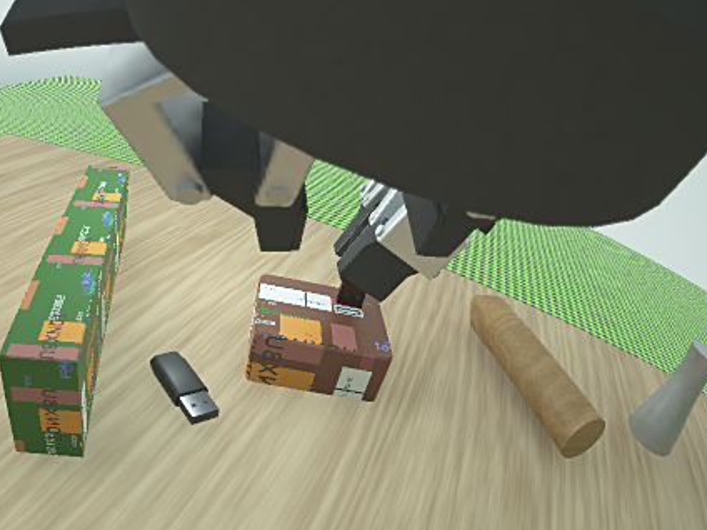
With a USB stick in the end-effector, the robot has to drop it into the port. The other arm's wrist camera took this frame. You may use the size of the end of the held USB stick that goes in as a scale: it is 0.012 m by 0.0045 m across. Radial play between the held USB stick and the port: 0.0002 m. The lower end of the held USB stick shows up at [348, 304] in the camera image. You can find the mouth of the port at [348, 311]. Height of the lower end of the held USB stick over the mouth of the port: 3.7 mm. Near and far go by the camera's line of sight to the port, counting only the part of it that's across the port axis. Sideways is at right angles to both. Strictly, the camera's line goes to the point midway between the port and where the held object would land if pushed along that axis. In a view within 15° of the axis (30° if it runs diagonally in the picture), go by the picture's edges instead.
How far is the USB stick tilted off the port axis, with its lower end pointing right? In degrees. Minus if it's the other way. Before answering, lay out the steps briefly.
Lower end at [348, 304]
10 mm back along its center line: [354, 285]
If it were straight, that would be at [354, 285]
The difference has a component of 0.1 px right
At about 2.2 px/mm, that's 0.1 / 2.2 = 0.0 mm
Its rear end leans asin(0.0 / 10) = 0° that way
Answer: 0
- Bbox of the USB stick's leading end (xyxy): [335, 299, 361, 309]
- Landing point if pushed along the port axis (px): [346, 310]
